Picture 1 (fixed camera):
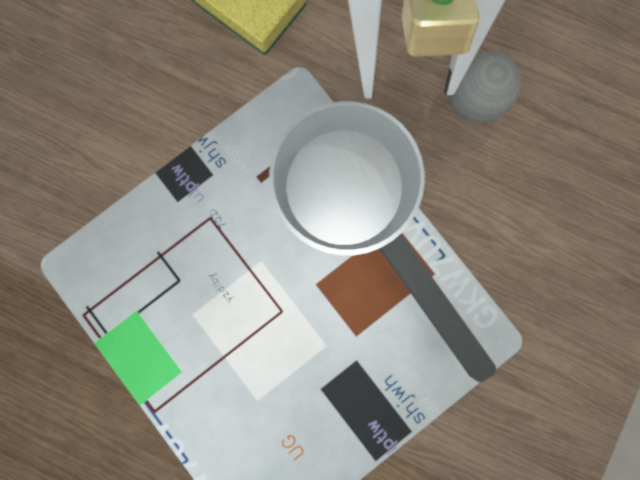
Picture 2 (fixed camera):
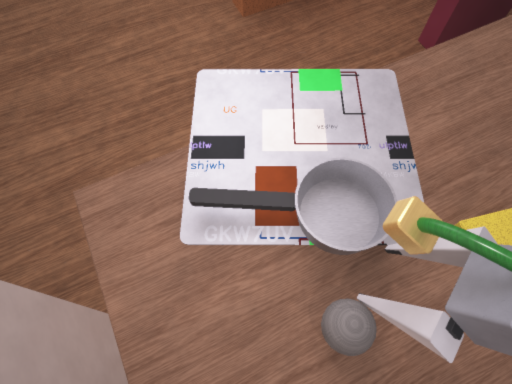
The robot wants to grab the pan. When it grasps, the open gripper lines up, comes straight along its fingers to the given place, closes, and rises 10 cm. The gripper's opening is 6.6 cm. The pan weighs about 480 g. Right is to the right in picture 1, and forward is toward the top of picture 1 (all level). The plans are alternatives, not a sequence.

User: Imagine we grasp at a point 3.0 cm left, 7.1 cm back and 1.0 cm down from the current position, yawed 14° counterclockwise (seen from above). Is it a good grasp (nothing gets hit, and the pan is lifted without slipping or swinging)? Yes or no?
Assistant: No

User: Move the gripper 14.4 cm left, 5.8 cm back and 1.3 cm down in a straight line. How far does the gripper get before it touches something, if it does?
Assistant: About 1.8 cm
